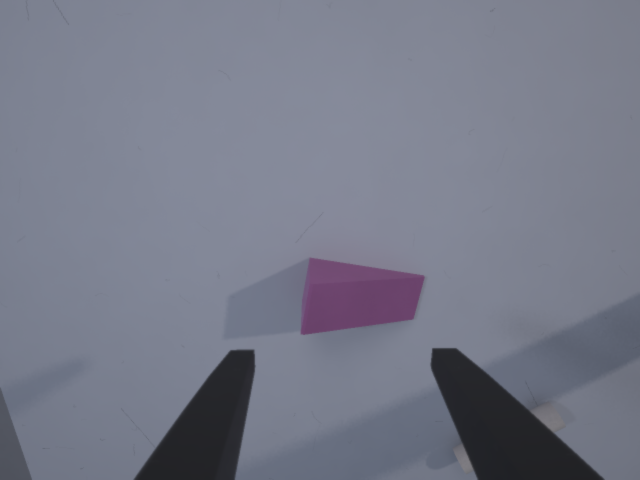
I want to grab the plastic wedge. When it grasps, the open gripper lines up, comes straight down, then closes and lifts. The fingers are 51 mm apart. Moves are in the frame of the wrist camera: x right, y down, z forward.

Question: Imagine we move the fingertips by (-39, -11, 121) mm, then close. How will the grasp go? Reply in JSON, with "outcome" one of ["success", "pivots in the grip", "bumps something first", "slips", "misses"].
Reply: {"outcome": "bumps something first"}

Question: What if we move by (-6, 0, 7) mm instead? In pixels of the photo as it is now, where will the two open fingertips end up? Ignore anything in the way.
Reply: (239, 351) and (405, 349)

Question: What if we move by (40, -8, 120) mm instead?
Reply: (356, 283) and (441, 283)
